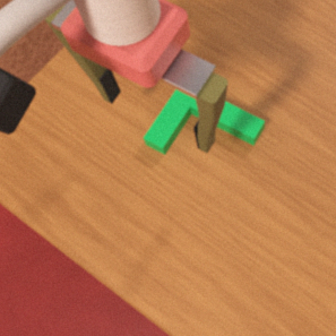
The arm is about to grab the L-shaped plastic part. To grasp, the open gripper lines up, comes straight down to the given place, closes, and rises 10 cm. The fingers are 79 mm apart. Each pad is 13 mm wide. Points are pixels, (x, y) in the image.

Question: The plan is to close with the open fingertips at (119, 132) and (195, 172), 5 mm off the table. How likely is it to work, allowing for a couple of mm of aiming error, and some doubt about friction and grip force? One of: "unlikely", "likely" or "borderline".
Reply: likely
